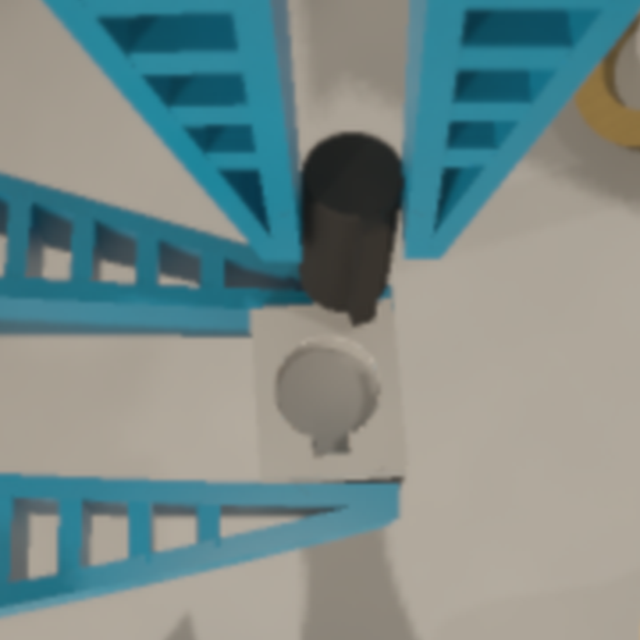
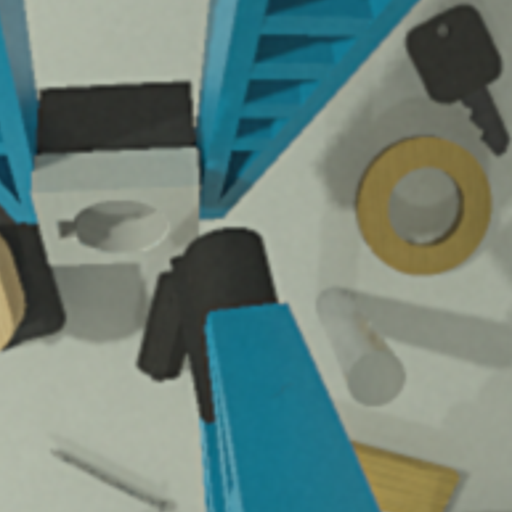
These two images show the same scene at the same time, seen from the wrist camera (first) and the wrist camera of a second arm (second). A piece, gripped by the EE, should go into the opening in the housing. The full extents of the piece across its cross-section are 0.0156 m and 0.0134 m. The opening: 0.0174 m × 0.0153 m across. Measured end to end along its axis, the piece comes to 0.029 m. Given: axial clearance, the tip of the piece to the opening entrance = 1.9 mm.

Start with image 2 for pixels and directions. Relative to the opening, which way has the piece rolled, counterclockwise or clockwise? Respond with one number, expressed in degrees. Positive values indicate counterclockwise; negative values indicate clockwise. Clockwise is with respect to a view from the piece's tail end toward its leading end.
14
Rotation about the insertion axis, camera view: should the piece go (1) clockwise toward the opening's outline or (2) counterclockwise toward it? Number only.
1
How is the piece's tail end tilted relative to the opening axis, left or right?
right
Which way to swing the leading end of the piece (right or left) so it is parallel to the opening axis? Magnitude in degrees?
right, 7°
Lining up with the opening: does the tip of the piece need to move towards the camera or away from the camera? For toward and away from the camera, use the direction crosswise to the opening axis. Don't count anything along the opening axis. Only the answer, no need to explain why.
towards
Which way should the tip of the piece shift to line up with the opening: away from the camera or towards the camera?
towards
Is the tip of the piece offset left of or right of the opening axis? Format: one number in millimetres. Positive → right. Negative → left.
16.7
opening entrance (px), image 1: (327, 387)
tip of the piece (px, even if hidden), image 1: (344, 273)
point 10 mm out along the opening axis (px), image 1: (327, 370)
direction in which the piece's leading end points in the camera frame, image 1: [-0.03, 0.45, 0.89]
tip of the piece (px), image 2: (223, 246)
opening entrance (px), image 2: (119, 228)
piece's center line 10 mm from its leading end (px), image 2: (235, 300)
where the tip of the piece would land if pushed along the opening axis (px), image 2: (222, 236)
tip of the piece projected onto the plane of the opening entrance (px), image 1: (344, 277)
